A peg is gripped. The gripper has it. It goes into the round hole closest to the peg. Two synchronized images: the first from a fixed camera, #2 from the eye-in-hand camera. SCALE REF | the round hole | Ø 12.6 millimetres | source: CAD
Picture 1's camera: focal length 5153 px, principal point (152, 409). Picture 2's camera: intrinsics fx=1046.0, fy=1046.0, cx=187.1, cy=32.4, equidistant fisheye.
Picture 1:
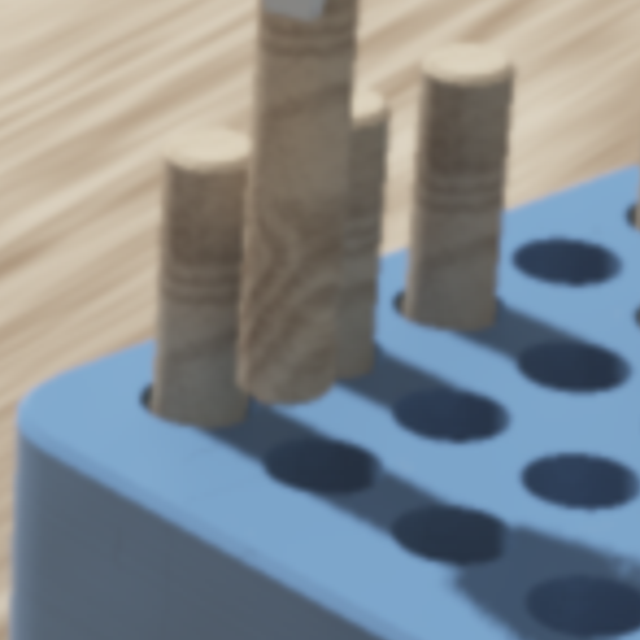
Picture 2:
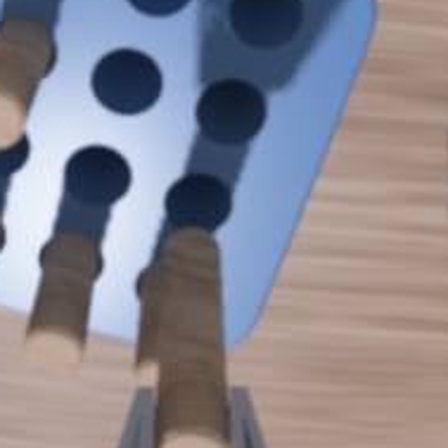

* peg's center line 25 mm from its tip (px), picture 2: (192, 332)
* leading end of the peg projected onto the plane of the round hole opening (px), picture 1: (281, 447)
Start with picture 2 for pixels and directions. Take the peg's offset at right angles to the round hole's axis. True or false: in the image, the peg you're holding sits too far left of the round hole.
True
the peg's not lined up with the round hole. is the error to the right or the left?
to the left
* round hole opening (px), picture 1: (323, 466)
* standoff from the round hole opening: 6.9 mm
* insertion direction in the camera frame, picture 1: [-0.04, 0.89, 0.45]
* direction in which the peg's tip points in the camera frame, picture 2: [0.00, -0.32, 0.95]
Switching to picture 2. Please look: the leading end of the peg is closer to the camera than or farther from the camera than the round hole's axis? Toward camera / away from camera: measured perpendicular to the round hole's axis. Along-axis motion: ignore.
farther
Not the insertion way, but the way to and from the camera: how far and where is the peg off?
5.5 mm too far from the camera
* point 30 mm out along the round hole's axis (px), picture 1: (341, 197)
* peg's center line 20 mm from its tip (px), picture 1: (295, 209)
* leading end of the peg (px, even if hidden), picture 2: (192, 250)
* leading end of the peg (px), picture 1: (284, 387)
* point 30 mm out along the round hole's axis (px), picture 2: (199, 296)
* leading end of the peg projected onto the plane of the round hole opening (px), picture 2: (192, 231)
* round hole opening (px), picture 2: (198, 204)
